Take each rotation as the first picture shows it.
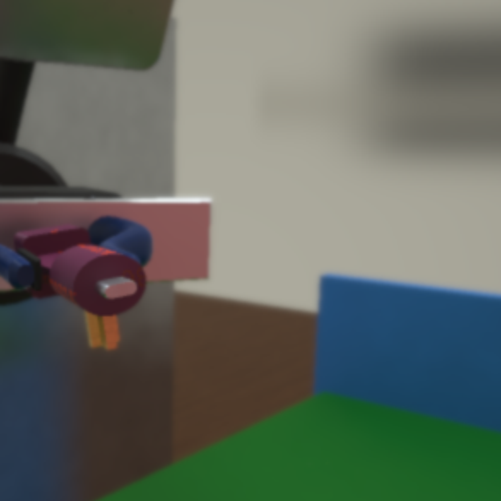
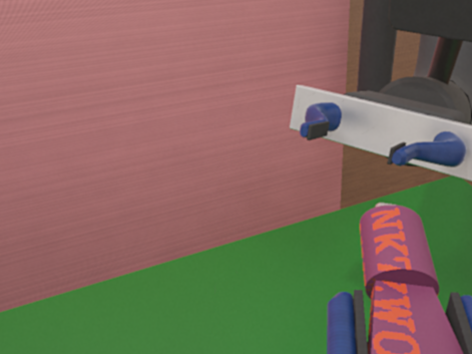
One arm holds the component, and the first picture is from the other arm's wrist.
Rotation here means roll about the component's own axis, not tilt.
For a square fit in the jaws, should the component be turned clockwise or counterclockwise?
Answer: Clockwise
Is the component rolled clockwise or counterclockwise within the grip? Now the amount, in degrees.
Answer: 8° counterclockwise
